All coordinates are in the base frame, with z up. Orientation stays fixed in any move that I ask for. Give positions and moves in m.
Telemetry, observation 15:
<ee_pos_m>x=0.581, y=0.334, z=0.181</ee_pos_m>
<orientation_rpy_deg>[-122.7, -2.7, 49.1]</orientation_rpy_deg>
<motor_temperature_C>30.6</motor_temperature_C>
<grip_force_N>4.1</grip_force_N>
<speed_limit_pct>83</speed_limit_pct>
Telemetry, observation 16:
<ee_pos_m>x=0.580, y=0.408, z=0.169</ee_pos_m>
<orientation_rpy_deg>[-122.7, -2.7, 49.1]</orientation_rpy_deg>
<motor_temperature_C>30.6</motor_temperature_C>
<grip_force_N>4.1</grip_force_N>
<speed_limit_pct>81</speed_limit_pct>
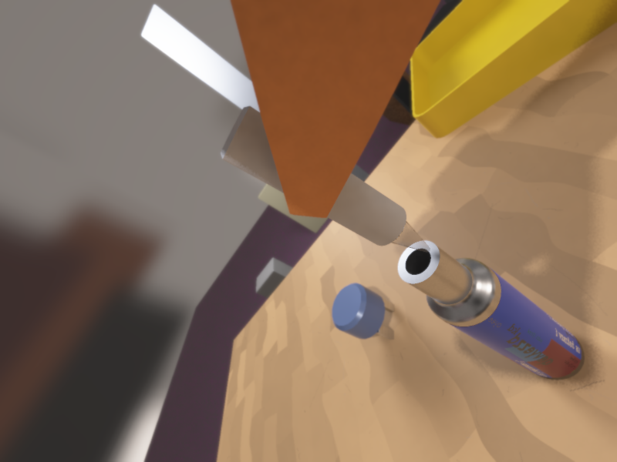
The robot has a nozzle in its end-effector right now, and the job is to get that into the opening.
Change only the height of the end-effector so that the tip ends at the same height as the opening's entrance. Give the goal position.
x=0.580, y=0.408, z=0.168
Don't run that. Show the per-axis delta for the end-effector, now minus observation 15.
x=-0.001, y=0.074, z=-0.012
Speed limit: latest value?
81%
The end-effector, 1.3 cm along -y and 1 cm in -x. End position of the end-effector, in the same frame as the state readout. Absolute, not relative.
x=0.570, y=0.395, z=0.169
